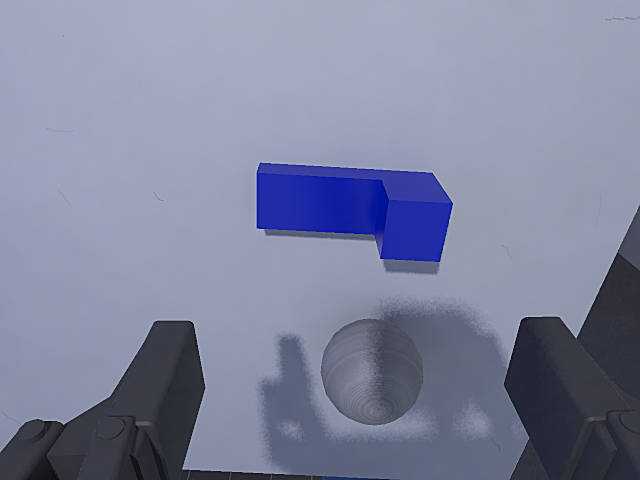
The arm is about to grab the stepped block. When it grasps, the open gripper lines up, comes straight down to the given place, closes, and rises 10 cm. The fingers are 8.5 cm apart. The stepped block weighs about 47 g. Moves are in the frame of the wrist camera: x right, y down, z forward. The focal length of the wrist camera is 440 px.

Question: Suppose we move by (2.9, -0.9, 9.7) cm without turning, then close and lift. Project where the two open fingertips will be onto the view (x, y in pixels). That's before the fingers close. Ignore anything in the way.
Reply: (312, 285) and (484, 283)

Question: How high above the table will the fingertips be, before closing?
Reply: 2.4 cm

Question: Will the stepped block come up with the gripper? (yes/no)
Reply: no

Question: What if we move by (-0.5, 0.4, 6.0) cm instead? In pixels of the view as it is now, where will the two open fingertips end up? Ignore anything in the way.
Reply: (227, 327) and (435, 325)

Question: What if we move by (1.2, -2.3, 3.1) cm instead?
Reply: (260, 265) and (506, 262)

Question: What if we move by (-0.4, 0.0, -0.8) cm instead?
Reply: (174, 364) and (507, 361)

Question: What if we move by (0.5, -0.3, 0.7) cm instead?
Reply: (223, 339) and (518, 336)

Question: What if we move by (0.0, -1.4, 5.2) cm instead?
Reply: (236, 285) and (453, 283)
